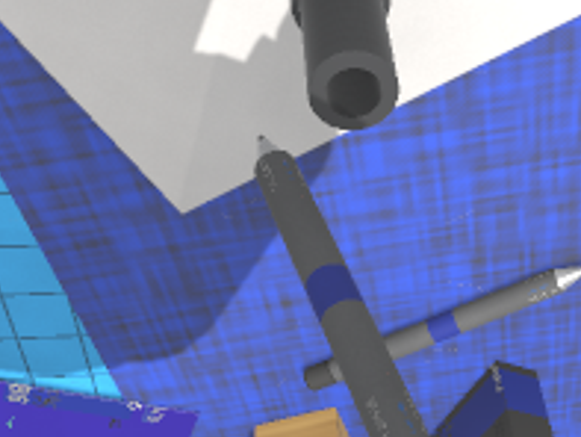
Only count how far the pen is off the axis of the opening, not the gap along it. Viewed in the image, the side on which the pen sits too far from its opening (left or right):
Left
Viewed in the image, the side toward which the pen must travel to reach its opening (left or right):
Right
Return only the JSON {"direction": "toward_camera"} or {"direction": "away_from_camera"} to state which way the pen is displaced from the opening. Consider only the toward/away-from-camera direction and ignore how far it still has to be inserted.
{"direction": "away_from_camera"}
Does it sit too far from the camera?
Yes.
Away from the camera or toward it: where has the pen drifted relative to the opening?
Away from it
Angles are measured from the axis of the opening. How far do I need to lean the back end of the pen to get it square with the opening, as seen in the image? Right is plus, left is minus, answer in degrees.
-13.9°
